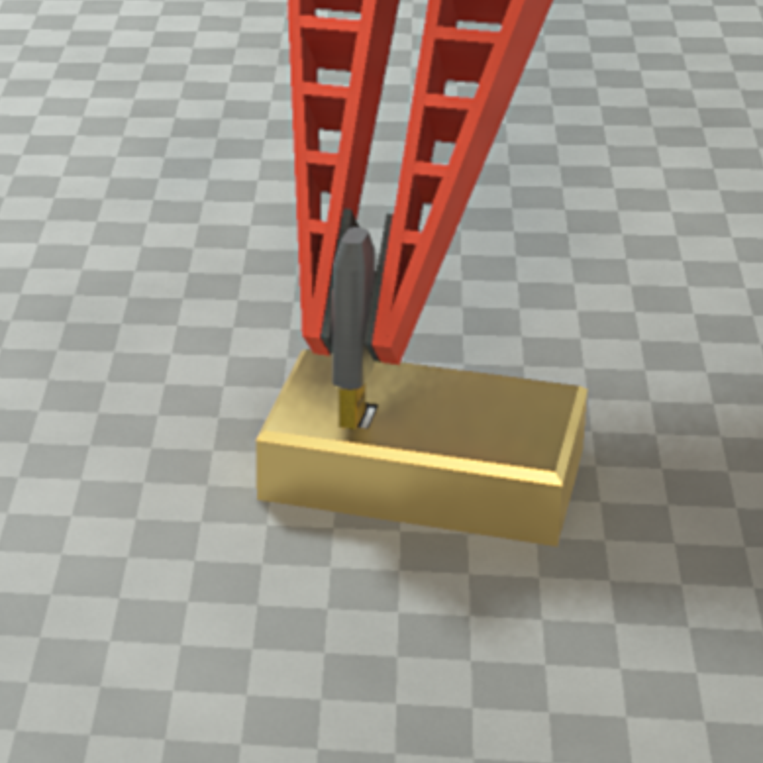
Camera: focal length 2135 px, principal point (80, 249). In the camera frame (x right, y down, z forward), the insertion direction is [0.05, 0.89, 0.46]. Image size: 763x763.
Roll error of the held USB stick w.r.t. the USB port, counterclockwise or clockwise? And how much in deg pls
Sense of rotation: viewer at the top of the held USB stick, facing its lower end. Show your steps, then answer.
Across its lower end, its midline runs from (343, 418) to (360, 420)
Matched to the USB port, that would run from (343, 418) to (360, 420)
So it's rolled about 0°
Answer: 0°

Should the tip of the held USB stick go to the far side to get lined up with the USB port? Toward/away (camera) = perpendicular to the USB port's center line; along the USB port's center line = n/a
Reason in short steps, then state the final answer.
Lower end at (351, 419), USB port at (364, 414)
Gap along the axis ≈ 2.1 mm
Pushed straight in, it lands at (351, 426)
Its miss has a component of 11.7 px to the near side
Scale that way ≈ 2.07 px/mm
Offset = 11.7 / 2.07 = 5.7 mm
Answer: yes

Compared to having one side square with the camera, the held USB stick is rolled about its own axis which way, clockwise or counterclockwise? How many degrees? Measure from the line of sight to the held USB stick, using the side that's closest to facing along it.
clockwise, 12°

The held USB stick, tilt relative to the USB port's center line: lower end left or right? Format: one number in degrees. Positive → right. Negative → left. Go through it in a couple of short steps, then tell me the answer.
Lower end at (351, 419)
50 mm back along its center line: (355, 236)
If it were straight, that would be at (354, 245)
The difference has a component of 0.8 px right
At about 4.1 px/mm, that's 0.8 / 4.1 = 0.2 mm
Its top leans asin(0.2 / 50) = 0° that way
Answer: 0

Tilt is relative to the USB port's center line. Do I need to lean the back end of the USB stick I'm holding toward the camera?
Yes.
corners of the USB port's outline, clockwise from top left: (360, 401), (379, 403), (368, 428), (349, 425)
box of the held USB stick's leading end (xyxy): [337, 408, 365, 430]
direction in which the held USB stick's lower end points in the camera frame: [0.03, 0.93, 0.35]
